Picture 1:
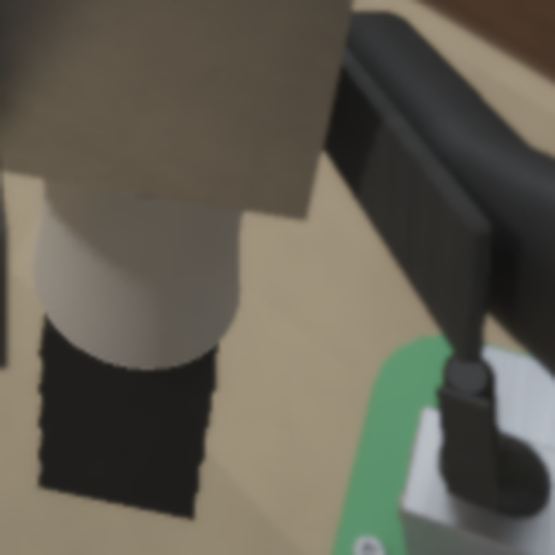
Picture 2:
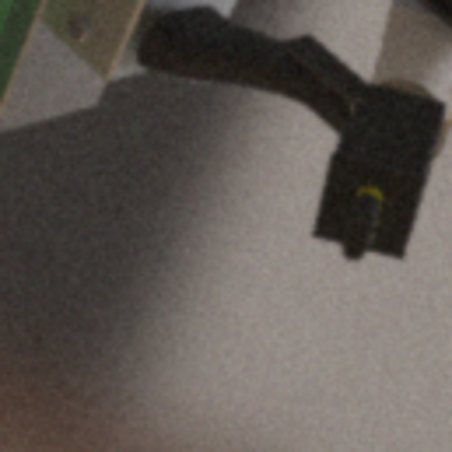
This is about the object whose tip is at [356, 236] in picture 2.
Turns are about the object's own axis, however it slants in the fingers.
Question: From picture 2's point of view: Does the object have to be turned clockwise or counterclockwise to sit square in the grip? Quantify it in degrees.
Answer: Clockwise, 13.2°
